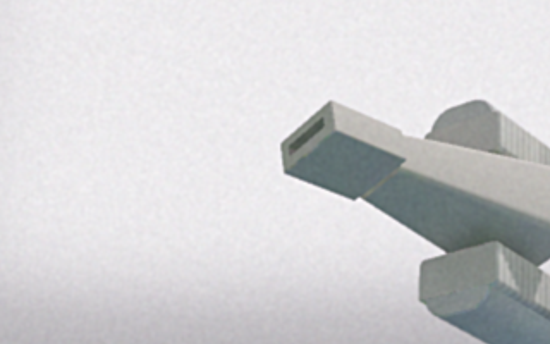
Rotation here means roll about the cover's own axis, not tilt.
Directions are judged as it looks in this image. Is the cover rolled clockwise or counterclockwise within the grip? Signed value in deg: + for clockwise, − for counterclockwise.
-13

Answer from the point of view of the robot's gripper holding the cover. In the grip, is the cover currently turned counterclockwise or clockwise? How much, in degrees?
13° clockwise

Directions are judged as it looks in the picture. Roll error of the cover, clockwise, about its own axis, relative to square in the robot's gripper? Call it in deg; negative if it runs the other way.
-13

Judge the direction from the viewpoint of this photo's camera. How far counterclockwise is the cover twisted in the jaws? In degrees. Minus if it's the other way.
13
